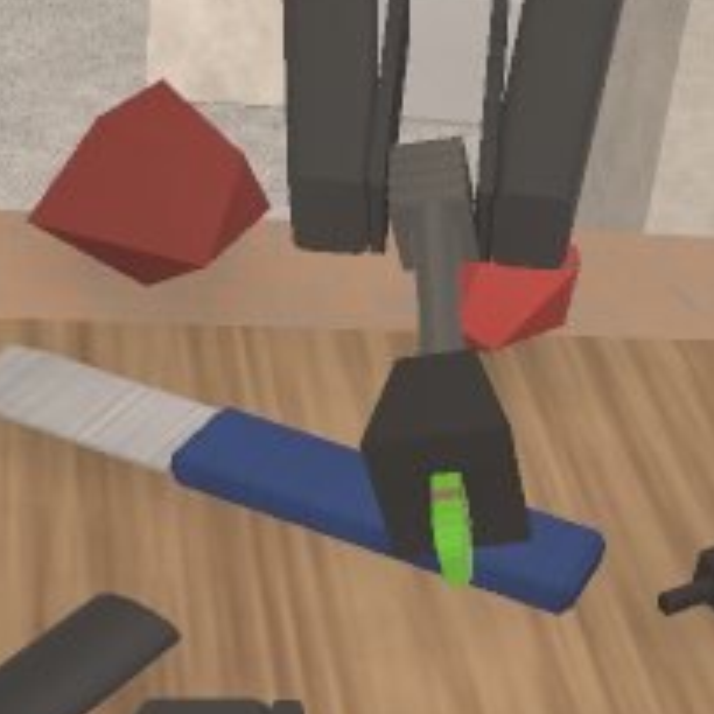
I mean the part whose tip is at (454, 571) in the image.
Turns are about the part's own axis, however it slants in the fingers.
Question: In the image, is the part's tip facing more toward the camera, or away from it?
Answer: toward

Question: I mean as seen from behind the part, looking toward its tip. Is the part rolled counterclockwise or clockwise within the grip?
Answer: clockwise

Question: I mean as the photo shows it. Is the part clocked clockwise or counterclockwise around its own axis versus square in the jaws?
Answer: counterclockwise
